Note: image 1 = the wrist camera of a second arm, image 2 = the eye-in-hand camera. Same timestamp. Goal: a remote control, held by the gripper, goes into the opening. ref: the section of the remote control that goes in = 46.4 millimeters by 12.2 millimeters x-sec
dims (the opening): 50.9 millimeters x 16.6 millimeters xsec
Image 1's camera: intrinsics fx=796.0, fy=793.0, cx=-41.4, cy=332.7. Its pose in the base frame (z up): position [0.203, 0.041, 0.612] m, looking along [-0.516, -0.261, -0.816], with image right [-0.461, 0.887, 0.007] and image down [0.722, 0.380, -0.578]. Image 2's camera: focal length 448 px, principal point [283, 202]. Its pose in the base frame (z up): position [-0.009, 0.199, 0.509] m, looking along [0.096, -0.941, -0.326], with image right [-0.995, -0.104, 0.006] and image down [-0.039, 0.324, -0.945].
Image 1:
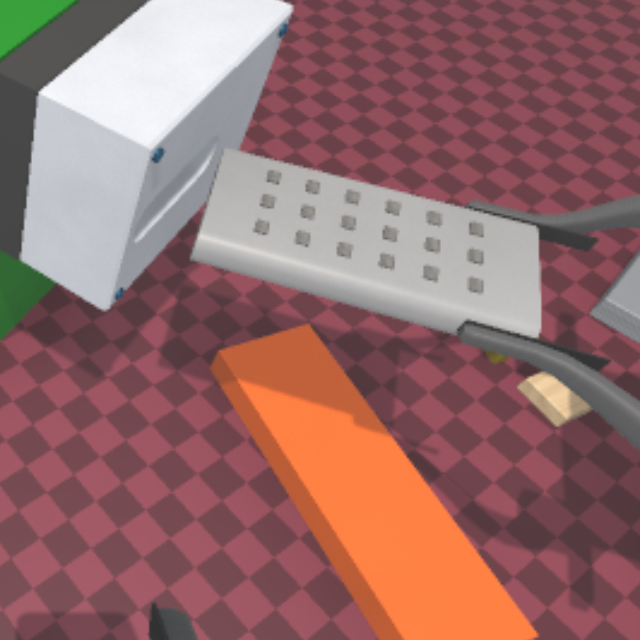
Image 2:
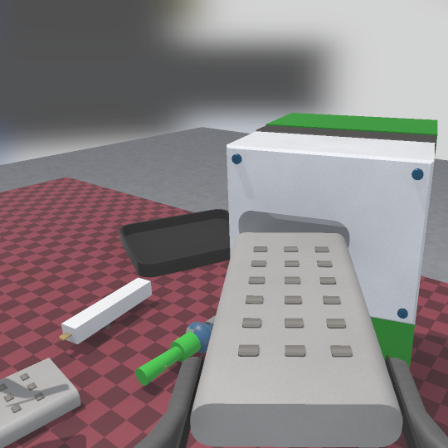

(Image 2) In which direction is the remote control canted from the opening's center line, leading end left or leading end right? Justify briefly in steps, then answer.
Leading end at [290, 246]
50 mm back along its center line: [292, 312]
If it were straight, that would be at [243, 308]
The difference has a component of 47.1 px right
At about 3.04 px/mm, that's 47.1 / 3.04 = 15.5 mm
Its rear end leans asin(15.5 / 50) = 18° that way, so its leading end points left
So: Left

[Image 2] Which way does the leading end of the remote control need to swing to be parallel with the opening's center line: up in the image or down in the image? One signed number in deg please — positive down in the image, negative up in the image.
0
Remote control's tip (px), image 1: [207, 201]
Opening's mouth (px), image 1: [177, 187]
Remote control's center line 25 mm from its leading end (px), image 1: [287, 223]
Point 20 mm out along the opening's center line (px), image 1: [233, 217]
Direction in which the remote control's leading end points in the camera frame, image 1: [-0.93, -0.30, 0.21]
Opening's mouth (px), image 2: [291, 233]
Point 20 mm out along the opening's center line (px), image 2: [277, 251]
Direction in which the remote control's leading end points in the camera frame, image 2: [0.00, -0.32, 0.95]
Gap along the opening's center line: 10.1 mm
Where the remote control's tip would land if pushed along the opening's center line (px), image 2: [296, 236]
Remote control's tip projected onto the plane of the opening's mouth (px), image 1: [179, 187]

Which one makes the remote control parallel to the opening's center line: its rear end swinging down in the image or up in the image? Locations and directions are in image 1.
Down

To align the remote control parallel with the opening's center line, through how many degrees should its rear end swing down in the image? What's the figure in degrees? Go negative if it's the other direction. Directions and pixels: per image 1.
12
